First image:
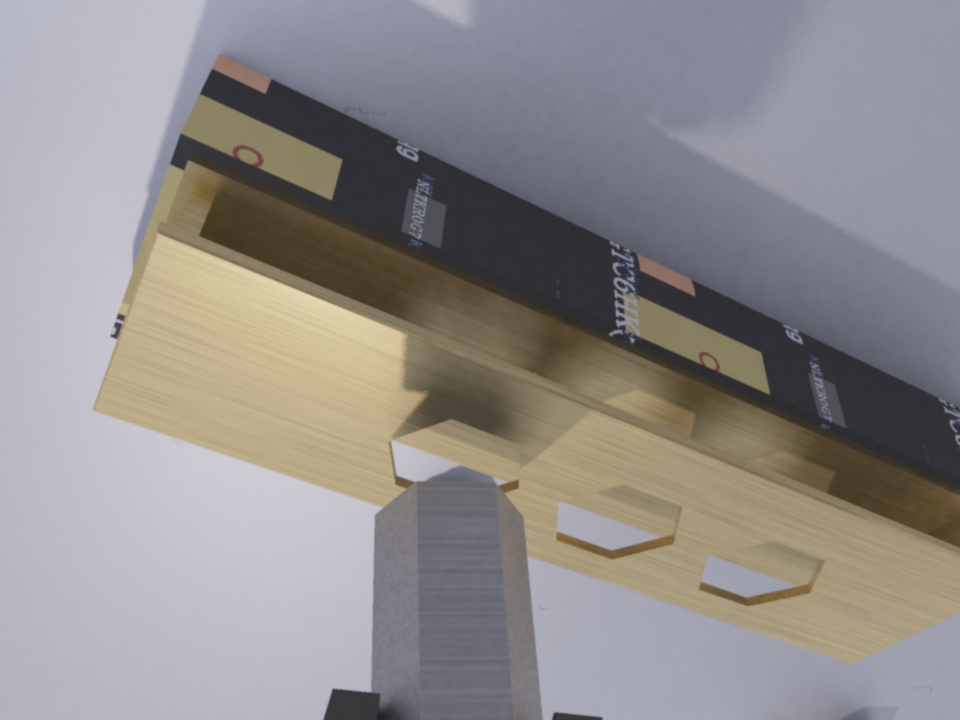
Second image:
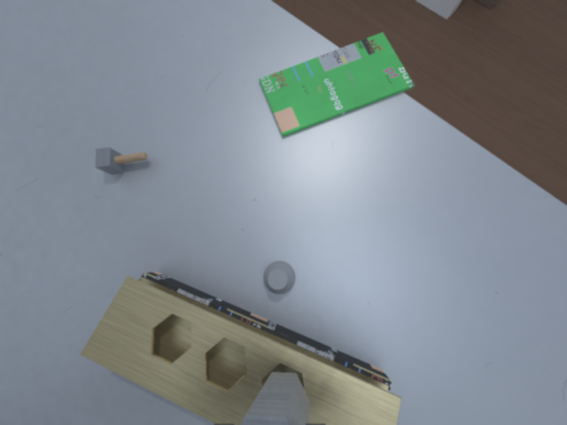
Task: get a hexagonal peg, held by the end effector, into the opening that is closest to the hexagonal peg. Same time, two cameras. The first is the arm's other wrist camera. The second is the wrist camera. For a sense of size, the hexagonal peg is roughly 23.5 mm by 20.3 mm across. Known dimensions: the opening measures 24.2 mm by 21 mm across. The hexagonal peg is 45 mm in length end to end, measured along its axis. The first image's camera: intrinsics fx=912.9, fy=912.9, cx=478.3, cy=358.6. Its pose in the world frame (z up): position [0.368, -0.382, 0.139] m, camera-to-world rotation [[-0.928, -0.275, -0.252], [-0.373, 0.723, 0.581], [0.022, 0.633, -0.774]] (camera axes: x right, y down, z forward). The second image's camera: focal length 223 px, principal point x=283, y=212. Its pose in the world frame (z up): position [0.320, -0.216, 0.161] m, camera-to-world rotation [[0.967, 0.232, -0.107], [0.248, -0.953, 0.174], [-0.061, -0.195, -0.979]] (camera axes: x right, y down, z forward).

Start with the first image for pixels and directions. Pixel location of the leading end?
x=449, y=515
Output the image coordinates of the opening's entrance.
x=455, y=465
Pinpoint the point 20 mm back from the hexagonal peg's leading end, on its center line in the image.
x=454, y=639
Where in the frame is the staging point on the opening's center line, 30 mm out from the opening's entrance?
x=440, y=637
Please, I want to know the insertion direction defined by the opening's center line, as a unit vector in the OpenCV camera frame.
[0.05, -0.74, 0.68]
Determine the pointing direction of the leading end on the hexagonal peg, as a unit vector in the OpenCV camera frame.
[-0.05, -0.78, 0.63]
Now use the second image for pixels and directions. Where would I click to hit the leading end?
x=283, y=399
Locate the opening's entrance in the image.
x=283, y=390
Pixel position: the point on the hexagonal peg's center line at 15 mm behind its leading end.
x=279, y=414
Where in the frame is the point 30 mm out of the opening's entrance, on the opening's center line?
x=283, y=424
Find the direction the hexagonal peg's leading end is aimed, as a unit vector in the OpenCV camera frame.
[0.12, 0.38, 0.92]
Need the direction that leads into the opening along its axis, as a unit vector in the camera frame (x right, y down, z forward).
[0.00, 0.34, 0.94]
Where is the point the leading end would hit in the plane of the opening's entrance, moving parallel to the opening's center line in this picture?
x=283, y=390
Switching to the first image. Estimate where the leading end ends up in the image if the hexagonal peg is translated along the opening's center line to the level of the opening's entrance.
x=454, y=465
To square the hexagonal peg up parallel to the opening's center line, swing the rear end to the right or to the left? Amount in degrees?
left, 6 deg
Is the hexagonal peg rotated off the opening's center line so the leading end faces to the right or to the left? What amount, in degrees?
left, 6 deg
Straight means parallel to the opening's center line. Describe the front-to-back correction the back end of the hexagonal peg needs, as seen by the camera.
Leaning toward the camera
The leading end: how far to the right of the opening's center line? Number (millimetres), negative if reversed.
-0.2
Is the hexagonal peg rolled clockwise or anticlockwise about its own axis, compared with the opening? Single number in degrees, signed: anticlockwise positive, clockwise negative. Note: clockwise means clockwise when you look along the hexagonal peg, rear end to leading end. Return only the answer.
+21
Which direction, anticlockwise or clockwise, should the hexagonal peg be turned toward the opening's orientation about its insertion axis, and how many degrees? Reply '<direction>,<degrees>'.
clockwise,21
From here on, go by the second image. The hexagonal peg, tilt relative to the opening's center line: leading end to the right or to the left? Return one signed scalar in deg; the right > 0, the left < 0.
+7
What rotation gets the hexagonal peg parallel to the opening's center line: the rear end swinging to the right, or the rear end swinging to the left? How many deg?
right, 7 deg
